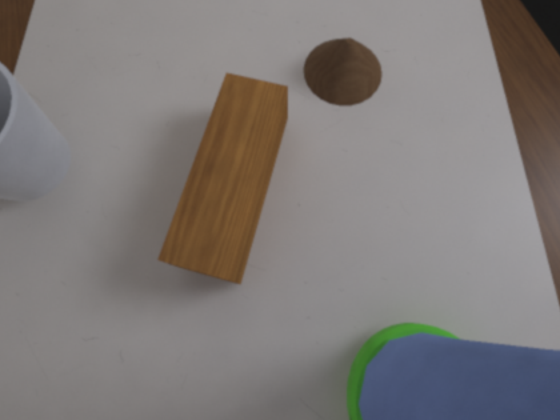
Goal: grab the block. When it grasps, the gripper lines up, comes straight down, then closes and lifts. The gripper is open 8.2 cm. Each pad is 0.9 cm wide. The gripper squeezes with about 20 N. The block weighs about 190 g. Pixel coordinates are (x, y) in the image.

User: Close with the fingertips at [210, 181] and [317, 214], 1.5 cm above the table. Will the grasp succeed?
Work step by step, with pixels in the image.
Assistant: Way in: a finger hits the block at [200, 158].
Answer: No
